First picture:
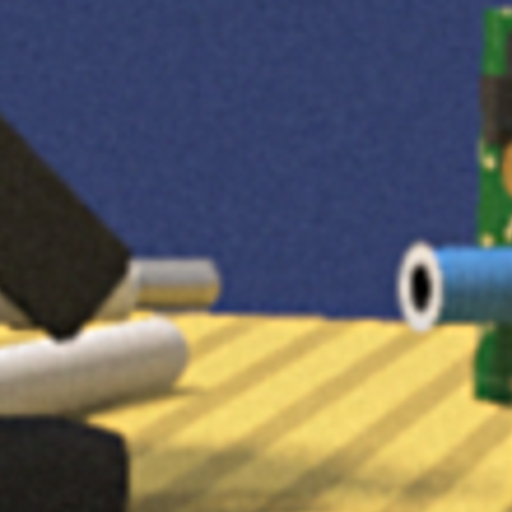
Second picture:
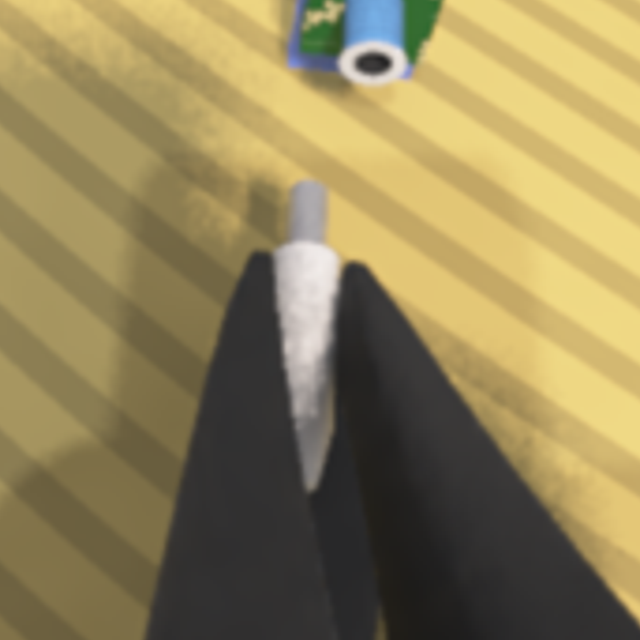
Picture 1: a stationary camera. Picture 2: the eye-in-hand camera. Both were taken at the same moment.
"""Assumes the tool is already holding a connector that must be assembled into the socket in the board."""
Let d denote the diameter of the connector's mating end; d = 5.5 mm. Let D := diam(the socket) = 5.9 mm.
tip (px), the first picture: [211, 283]
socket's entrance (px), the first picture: [420, 288]
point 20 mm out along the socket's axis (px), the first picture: [260, 290]
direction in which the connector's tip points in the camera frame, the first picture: [0.88, 0.01, 0.48]
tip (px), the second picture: [309, 187]
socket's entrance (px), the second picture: [373, 63]
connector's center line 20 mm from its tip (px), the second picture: [301, 323]
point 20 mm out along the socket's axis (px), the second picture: [372, 180]
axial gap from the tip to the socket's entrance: 22.1 mm
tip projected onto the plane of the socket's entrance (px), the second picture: [315, 57]
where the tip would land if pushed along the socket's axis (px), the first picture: [387, 281]
